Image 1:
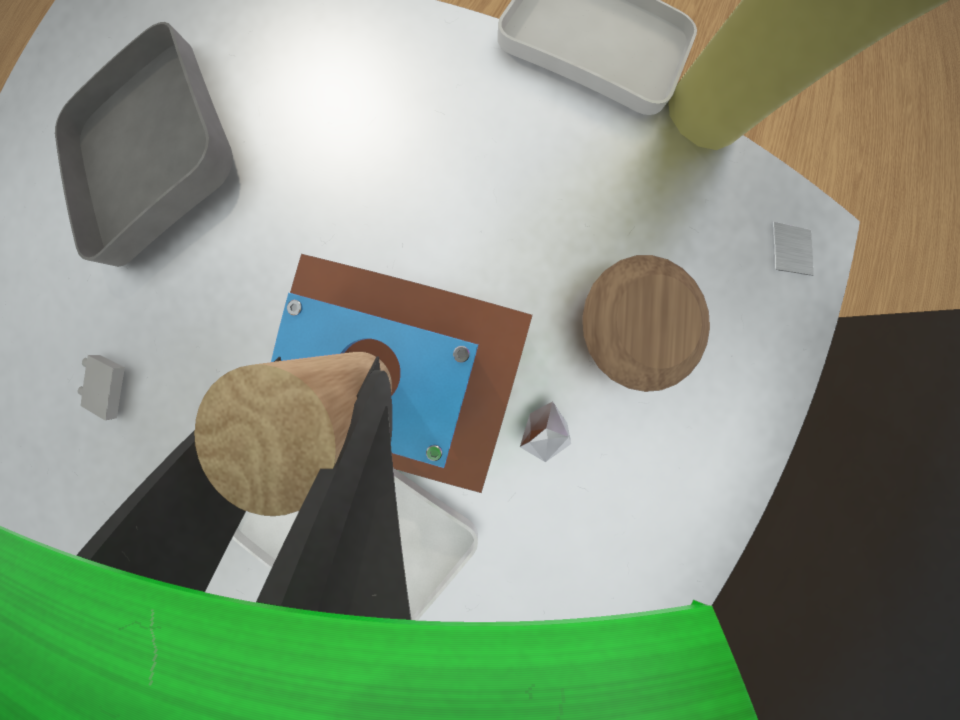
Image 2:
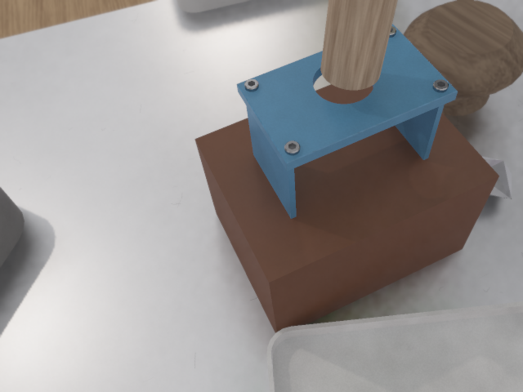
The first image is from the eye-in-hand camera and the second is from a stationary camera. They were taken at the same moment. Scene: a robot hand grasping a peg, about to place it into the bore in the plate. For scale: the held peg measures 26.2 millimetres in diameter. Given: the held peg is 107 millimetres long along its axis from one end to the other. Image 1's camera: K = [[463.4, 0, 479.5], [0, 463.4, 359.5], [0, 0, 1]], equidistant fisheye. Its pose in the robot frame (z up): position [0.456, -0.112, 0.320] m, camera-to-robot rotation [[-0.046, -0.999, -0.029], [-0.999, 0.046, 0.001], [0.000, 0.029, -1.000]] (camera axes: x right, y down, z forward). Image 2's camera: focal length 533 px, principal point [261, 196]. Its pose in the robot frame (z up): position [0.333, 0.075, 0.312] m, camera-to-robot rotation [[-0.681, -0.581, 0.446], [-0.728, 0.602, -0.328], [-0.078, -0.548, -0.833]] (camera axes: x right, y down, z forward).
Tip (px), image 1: [358, 385]
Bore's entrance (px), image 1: [367, 372]
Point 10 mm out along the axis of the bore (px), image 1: [361, 373]
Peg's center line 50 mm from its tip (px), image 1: [331, 401]
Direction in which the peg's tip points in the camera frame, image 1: [-0.10, -0.04, 0.99]
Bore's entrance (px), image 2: [343, 81]
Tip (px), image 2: [350, 70]
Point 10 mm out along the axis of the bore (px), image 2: [344, 65]
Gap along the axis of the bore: 11 mm
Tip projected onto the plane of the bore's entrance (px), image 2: [349, 87]
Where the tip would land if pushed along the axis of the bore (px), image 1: [365, 383]
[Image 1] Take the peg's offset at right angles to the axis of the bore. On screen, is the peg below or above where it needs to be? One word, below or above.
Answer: below
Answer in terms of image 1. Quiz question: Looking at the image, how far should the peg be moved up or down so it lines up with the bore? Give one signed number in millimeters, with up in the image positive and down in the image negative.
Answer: +4 mm
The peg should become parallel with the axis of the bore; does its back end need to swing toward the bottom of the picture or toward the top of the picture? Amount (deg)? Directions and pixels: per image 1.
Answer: 0 degrees
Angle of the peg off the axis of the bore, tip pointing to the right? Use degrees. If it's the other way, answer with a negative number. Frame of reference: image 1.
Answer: -6
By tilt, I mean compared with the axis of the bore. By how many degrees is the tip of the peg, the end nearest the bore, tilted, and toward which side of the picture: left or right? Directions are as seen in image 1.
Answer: 6° to the left
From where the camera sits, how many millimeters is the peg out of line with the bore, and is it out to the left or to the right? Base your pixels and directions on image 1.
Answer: 1 mm, to the left
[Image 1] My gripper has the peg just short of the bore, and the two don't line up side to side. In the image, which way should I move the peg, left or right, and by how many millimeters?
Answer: Right, 1 mm
